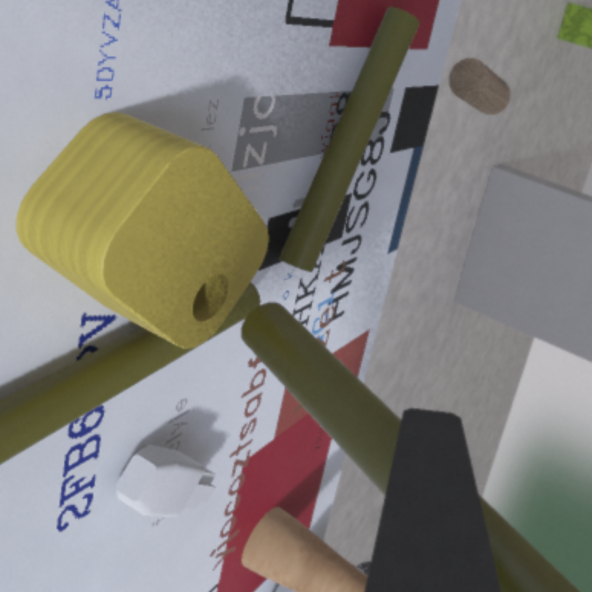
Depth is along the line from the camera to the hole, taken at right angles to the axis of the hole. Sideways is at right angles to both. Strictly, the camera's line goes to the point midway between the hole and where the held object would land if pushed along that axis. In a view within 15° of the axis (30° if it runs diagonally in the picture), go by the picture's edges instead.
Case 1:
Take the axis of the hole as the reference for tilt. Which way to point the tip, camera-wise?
Toward the camera.
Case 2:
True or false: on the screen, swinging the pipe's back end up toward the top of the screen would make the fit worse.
False
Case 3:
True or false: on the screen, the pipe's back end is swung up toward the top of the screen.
False
